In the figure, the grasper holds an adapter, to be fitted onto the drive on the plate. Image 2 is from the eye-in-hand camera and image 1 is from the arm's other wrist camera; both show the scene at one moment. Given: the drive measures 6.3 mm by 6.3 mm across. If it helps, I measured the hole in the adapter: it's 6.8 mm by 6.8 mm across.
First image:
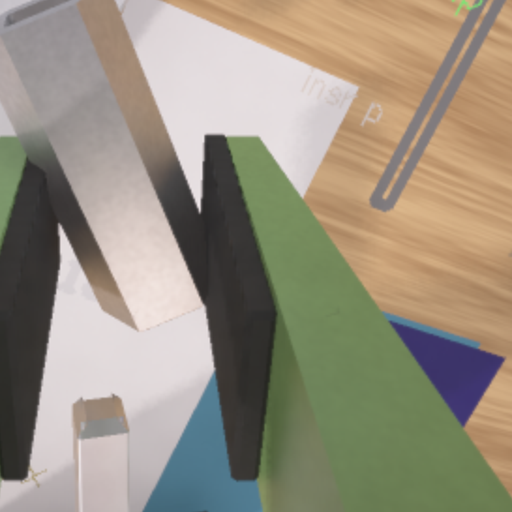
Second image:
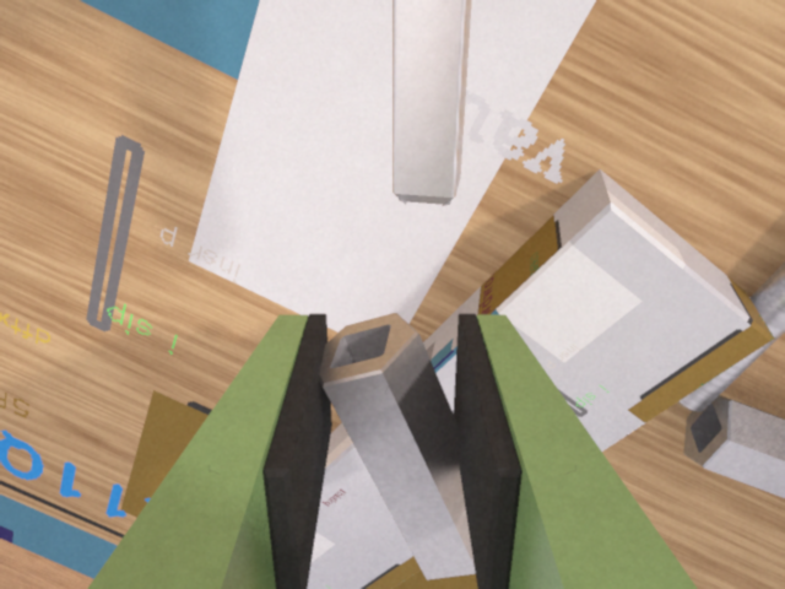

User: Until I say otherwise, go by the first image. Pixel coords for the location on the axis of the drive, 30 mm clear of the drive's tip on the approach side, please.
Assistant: (96, 181)
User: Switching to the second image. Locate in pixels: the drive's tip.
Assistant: (427, 196)
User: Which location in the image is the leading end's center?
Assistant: (361, 345)
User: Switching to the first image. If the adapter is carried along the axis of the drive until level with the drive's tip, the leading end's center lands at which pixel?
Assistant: (159, 419)
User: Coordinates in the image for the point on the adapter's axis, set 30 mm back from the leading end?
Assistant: (55, 47)
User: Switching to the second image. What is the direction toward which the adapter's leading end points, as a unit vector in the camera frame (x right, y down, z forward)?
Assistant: [-0.36, -0.83, -0.42]
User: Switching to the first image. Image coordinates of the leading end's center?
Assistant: (161, 288)
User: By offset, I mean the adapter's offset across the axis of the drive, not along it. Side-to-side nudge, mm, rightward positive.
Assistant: -7.3 mm
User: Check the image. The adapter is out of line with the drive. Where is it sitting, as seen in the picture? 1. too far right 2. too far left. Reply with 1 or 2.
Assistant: 1
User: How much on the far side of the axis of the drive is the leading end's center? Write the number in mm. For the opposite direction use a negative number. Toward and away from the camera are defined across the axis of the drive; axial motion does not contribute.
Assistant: -1.9
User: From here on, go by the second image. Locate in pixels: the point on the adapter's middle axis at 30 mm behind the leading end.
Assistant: (444, 517)
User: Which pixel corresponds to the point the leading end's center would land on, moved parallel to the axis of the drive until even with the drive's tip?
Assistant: (356, 203)
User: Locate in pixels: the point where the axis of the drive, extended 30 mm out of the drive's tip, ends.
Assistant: (420, 411)
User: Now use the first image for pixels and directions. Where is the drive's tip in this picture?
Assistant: (99, 408)
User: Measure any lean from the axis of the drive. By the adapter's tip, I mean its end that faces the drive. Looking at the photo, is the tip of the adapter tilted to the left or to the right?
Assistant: To the right.
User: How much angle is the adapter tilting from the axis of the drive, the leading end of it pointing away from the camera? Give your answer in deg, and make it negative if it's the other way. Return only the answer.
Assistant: 4.6
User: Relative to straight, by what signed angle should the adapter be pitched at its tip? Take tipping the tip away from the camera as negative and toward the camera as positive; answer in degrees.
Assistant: +4.6°
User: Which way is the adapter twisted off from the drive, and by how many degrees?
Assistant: Clockwise, 3.5°
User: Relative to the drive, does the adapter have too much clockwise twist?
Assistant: Yes.
